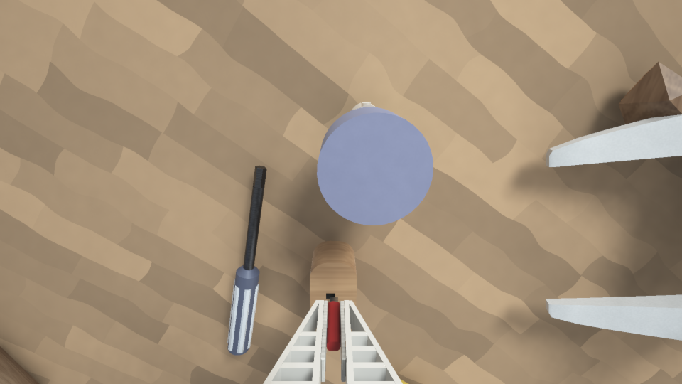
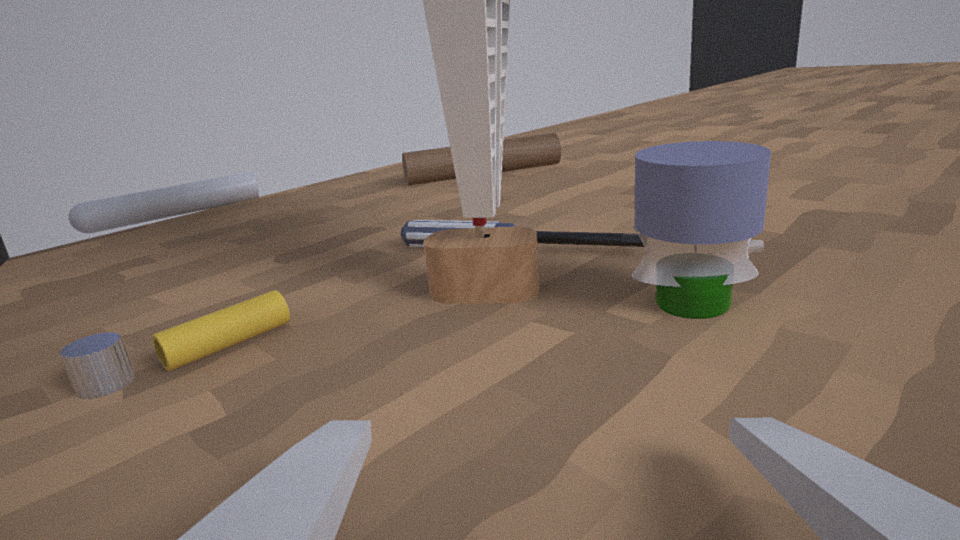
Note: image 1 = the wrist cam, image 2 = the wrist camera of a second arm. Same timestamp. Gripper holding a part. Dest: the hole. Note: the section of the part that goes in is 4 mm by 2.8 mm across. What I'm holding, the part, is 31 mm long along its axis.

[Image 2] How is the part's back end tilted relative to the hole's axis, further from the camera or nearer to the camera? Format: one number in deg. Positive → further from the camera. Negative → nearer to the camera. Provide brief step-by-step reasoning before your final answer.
If it were straight, the part would be seen about 72° from end-on
It's seen about 72° from end-on
Its back end leans 72 - 72 = 0°
So: 0

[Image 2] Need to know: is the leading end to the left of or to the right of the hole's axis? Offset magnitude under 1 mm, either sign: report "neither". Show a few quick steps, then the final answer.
Leading end at (480, 236), hole at (485, 235)
Gap along the axis ≈ 0.4 mm
Pushed straight in, it lands at (480, 237)
Its miss has a component of 5.4 px to the left
Scale that way ≈ 2.66 px/mm
Offset = 5.4 / 2.66 = 2.0 mm
So: left

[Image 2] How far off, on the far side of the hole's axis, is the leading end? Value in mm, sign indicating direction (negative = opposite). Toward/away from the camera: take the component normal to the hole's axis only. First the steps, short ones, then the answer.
Image 2: leading end at (480, 236), hole at (485, 235)
Image 1: leading end at (334, 299), hole at (330, 296)
Let g be the gap along the axis, d the offset away from image 2's camera, and s the offset to the right in image 2
s ≈ -2.0 mm
In image 2 it looks 0.0 mm out along the axis: 0.95 g + 0.31 d = 0.0
In image 1 it looks 1.7 mm across the axis (right is positive): -0.98 d - 0.21 s = 1.7
Solving: g = 0.4 mm, d = -1.3 mm
So: -1.3
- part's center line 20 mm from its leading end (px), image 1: (333, 327)
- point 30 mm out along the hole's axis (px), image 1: (329, 342)
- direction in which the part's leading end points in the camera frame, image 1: [-0.01, -0.29, 0.96]
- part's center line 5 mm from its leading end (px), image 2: (479, 223)
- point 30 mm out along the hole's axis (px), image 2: (478, 156)
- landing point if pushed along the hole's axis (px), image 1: (334, 298)

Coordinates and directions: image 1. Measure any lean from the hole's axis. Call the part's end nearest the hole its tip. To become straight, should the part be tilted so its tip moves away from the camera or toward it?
It should be tilted so its tip moves toward the camera.

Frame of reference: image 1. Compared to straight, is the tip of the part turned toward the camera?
No

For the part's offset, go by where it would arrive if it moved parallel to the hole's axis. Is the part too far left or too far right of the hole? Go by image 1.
right
